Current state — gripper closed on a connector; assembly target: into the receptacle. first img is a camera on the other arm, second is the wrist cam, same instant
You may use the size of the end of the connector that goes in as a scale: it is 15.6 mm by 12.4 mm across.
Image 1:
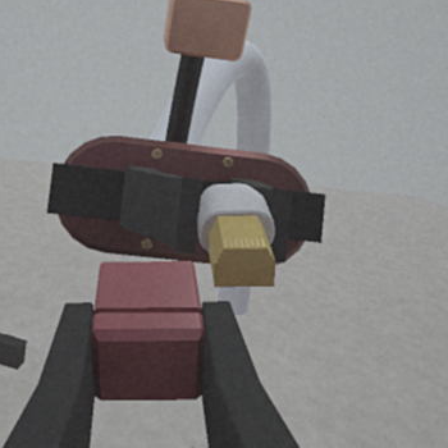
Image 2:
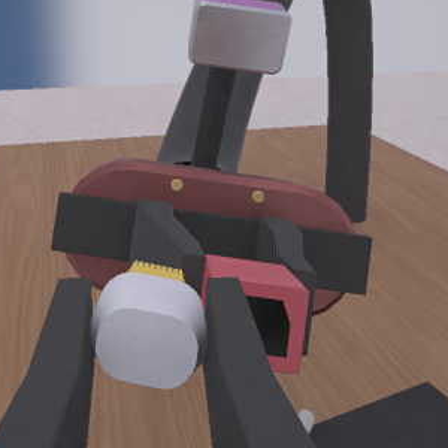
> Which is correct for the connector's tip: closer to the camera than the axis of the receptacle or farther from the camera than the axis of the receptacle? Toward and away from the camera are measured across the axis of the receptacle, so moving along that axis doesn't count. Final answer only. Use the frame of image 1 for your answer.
closer

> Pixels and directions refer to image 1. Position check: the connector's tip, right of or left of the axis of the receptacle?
right

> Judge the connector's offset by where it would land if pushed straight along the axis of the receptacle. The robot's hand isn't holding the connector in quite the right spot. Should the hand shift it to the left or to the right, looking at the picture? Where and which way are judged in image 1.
It should shift it to the left.

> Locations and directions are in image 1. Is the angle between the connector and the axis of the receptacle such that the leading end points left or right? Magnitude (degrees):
2 degrees left

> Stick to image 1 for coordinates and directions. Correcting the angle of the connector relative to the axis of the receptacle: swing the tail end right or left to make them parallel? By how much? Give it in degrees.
2 degrees left
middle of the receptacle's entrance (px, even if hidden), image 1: x=147, y=293
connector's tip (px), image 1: x=245, y=268
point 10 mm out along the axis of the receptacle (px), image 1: x=146, y=268
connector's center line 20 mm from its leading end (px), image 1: x=234, y=225
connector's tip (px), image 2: x=153, y=291
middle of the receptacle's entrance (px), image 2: x=255, y=325
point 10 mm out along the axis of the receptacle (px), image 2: x=264, y=340
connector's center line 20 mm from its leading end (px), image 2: x=149, y=320
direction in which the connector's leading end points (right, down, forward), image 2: [0.04, 0.07, 1.00]
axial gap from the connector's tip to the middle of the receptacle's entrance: 3 mm
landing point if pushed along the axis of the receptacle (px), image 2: x=153, y=287
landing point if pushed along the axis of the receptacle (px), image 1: x=247, y=276
